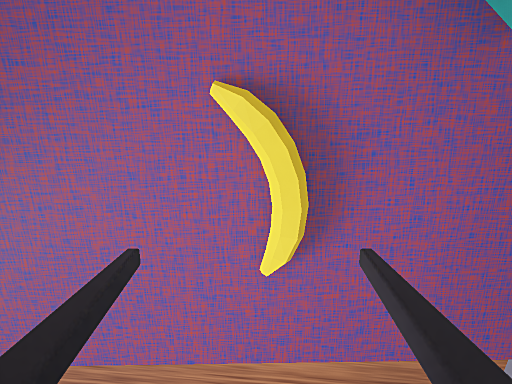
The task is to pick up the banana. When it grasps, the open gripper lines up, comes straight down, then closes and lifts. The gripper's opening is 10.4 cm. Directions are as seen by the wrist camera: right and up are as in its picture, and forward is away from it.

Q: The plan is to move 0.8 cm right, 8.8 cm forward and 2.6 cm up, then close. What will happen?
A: It's held firmly, and lifts cleanly.
